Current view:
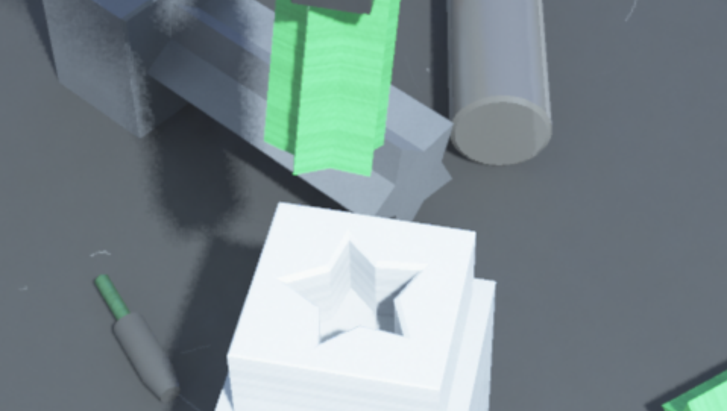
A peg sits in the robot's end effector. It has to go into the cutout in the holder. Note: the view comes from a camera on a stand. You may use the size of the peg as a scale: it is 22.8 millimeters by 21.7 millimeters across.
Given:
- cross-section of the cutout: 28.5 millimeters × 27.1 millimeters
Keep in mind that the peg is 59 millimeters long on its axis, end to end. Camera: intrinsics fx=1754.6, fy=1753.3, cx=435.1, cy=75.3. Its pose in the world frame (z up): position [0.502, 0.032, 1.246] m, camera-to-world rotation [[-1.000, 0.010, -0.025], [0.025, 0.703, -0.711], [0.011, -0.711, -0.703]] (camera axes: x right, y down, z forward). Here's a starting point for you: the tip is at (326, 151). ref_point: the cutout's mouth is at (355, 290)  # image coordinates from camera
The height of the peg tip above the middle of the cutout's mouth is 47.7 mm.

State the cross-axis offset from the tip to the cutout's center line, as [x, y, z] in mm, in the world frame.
[-4.4, -4.5, 0.0]
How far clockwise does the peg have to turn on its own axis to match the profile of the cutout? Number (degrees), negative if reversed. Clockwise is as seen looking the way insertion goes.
1
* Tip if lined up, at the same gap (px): (350, 133)
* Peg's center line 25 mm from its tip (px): (338, 29)
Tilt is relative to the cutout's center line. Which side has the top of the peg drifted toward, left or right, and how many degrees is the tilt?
Right, 7°
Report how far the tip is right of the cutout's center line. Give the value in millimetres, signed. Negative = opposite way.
-4.6
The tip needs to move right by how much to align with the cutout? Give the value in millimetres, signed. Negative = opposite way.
4.6
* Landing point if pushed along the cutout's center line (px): (333, 308)
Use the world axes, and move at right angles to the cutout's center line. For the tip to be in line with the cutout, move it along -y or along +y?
-y
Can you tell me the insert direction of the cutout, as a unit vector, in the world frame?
[0.00, 0.00, -1.00]
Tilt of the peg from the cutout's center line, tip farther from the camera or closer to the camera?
Closer
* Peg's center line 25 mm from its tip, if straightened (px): (321, 55)
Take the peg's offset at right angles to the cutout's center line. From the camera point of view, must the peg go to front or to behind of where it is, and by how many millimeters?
To behind, 4.3 mm
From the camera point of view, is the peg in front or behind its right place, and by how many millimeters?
In front, 4.3 mm
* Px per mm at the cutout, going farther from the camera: 3.8
